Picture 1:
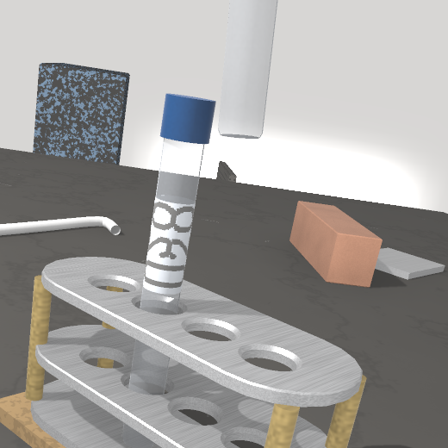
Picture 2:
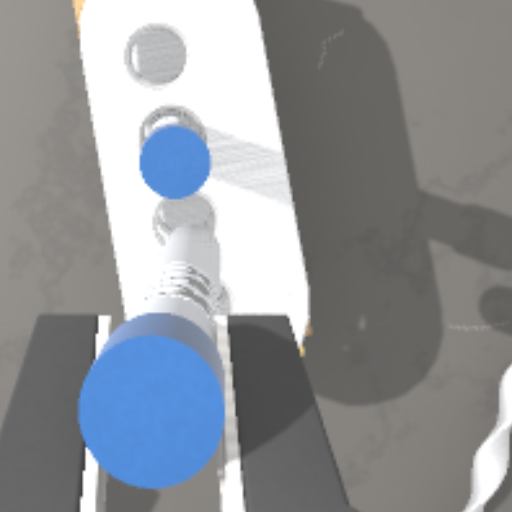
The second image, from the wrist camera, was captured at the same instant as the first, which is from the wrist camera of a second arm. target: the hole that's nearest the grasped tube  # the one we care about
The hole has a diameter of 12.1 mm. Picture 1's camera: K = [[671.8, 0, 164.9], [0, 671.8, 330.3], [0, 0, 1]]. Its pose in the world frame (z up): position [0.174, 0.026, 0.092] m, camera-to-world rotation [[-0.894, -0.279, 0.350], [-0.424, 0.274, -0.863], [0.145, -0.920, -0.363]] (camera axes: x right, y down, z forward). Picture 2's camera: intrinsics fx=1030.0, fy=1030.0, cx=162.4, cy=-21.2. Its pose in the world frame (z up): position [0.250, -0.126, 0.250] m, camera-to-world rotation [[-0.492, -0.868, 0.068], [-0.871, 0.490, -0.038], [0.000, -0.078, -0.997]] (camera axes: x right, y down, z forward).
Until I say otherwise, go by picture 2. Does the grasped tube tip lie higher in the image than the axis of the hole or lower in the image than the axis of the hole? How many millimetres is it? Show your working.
Tip at (192, 252), hole at (186, 222)
Gap along the axis ≈ 43.3 mm
Pushed straight in, it lands at (186, 213)
Its miss has a component of 9.7 px up in the image
Scale that way ≈ 4.98 px/mm
Offset = 9.7 / 4.98 = 1.9 mm
So: higher, 1.9 mm
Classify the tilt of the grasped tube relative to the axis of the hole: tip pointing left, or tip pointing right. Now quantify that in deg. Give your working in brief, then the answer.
Tip at (192, 252)
50 mm back along its center line: (176, 313)
If it were straight, that would be at (205, 335)
The difference has a component of 28.2 px left
At about 8.8 px/mm, that's 28.2 / 8.8 = 3.2 mm
Its rear end leans asin(3.2 / 50) = 4° that way, so its tip points right
So: right, 4°
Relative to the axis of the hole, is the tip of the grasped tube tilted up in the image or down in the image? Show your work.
Tip at (192, 252)
50 mm back along its center line: (176, 313)
If it were straight, that would be at (205, 335)
The difference has a component of 21.4 px up in the image
At about 9.01 px/mm, that's 21.4 / 9.01 = 2.4 mm
Its rear end leans asin(2.4 / 50) = 3° that way, so its tip points down in the image
So: down
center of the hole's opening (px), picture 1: (211, 328)
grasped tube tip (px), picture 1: (239, 136)
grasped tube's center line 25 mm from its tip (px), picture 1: (253, 5)
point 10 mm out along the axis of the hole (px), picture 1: (218, 288)
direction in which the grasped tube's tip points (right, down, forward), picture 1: [-0.07, 0.93, 0.36]
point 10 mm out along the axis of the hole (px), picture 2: (188, 231)
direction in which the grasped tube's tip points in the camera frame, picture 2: [0.06, 0.13, 0.99]
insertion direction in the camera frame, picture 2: [0.00, 0.08, 1.00]
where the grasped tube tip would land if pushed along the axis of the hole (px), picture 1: (205, 325)
